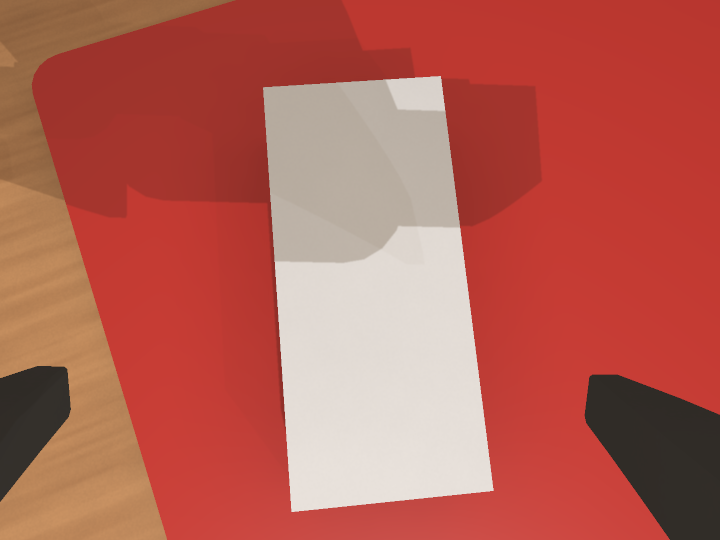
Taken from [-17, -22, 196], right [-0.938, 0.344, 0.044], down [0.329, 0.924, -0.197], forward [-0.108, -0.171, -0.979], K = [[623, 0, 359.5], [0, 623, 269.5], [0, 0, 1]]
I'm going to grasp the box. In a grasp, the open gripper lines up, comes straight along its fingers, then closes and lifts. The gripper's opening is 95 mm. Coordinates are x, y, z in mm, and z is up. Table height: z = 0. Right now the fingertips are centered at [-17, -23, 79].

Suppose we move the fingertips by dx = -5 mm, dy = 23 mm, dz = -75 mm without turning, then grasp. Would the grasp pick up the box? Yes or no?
Yes
